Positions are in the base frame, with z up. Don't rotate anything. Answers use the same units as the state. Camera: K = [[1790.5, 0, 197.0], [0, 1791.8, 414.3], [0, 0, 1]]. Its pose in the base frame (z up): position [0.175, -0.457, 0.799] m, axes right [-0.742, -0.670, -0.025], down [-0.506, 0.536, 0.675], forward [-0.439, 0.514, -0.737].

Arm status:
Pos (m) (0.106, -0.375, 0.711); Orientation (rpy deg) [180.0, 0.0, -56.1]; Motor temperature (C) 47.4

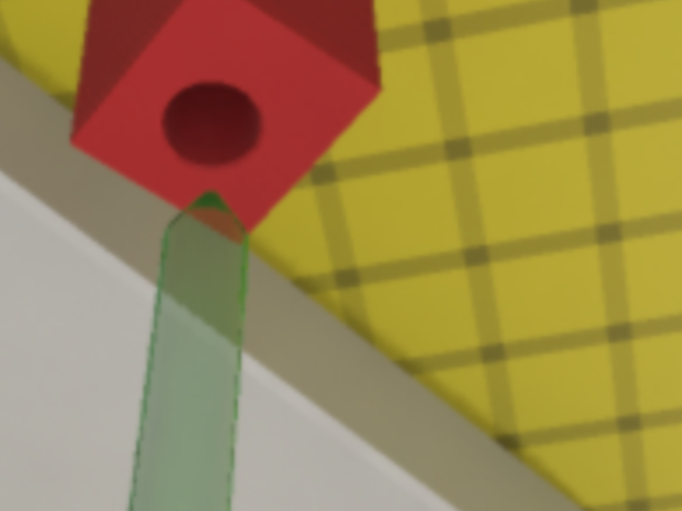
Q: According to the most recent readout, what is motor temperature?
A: 47.4 C

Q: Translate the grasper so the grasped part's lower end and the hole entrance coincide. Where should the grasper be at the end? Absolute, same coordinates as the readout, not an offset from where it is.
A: (0.107, -0.376, 0.700)
